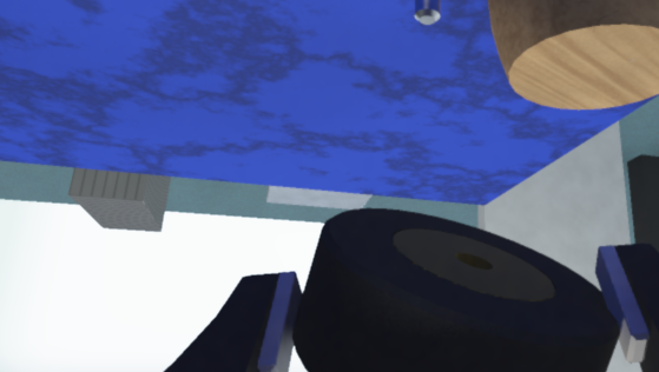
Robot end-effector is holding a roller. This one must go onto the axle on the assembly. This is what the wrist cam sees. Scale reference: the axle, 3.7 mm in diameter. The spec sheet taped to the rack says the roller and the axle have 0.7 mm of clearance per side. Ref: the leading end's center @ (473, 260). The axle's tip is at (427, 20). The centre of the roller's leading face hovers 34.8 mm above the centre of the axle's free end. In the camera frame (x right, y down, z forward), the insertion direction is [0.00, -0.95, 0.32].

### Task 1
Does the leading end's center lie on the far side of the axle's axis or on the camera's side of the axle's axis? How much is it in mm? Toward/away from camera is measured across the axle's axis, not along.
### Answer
Far side, 2 mm
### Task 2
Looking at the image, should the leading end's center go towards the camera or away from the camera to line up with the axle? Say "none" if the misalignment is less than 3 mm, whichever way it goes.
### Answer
none
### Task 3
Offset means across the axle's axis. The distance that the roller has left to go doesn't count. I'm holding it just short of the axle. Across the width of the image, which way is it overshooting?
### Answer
To the right.
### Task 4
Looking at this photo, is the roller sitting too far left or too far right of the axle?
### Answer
It's sitting too far right.
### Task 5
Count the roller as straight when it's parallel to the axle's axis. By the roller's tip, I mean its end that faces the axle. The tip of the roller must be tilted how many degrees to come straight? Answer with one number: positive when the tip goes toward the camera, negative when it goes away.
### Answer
-27°
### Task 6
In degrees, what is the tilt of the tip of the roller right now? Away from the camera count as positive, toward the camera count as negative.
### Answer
-27°
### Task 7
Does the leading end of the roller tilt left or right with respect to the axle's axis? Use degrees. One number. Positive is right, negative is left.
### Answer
17
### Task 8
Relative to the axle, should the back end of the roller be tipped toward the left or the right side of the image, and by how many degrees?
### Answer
Toward the right side, 17 degrees
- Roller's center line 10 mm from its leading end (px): (451, 330)
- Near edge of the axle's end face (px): (427, 15)
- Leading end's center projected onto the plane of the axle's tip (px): (472, 28)
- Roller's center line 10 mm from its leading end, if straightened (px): (474, 341)
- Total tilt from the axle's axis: 31°
